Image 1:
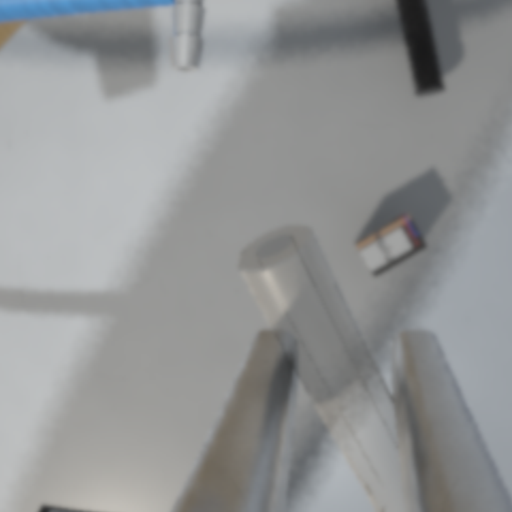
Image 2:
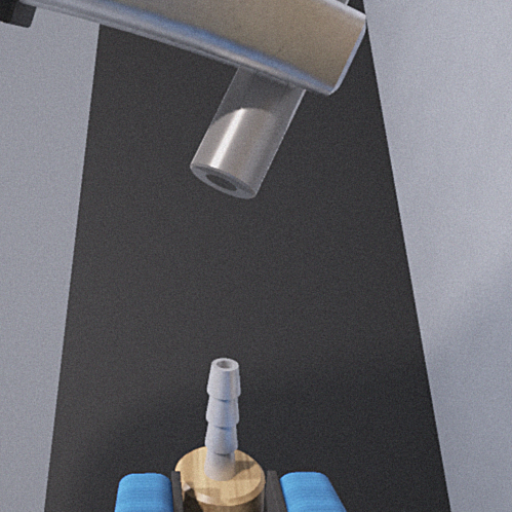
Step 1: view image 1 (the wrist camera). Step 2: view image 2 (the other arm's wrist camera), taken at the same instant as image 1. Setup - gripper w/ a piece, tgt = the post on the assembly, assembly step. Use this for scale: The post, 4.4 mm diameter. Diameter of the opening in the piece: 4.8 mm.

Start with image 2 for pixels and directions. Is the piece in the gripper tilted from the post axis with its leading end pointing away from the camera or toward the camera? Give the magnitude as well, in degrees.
27 degrees toward
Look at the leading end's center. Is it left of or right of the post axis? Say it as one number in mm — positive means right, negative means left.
-1.5
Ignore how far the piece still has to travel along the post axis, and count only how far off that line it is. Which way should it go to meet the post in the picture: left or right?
Right
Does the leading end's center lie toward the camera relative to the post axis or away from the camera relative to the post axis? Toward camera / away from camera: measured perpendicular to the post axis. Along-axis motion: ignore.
away
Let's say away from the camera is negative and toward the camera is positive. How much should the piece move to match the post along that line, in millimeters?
+11.3 mm
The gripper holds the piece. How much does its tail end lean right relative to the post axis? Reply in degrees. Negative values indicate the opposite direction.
+23
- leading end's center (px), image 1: (274, 246)
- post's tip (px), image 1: (185, 68)
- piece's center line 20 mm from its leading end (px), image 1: (337, 369)
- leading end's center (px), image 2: (221, 182)
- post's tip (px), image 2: (225, 364)
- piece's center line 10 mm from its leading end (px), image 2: (252, 119)
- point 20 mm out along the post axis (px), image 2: (232, 213)
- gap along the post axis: 21.4 mm
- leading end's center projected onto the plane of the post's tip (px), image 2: (215, 327)
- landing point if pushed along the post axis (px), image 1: (276, 67)
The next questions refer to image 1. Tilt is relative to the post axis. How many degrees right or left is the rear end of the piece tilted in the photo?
26° right.
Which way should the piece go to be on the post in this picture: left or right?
left
